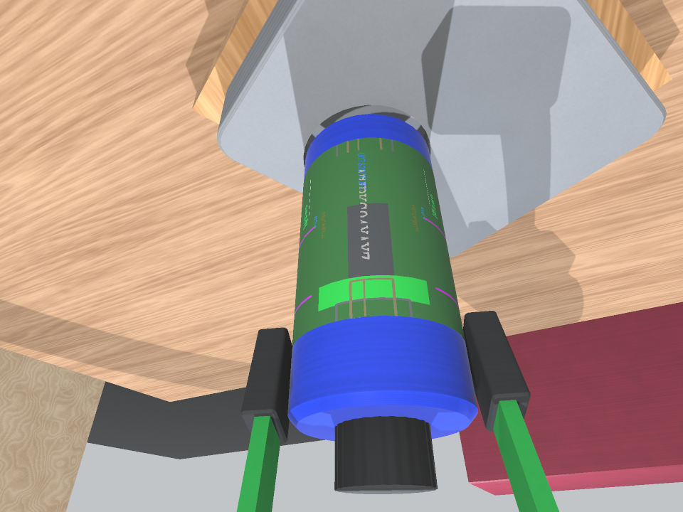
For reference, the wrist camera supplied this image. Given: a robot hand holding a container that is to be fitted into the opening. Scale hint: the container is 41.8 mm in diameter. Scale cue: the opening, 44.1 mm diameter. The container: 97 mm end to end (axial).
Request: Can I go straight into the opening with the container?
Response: Not yet. Move the container 2 mm to the far side. Then guide it straight in.
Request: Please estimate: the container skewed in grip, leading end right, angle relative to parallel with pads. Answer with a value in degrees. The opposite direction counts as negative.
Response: 2
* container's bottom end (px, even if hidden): [366, 163]
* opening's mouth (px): [366, 160]
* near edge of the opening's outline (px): [361, 105]
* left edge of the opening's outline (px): [304, 168]
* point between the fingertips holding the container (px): [376, 337]
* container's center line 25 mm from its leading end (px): [370, 219]
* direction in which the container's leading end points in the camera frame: [0.00, -0.82, 0.57]
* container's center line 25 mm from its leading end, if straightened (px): [372, 219]
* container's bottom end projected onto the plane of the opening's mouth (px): [366, 157]
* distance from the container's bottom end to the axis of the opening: 2 mm
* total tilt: 2 deg
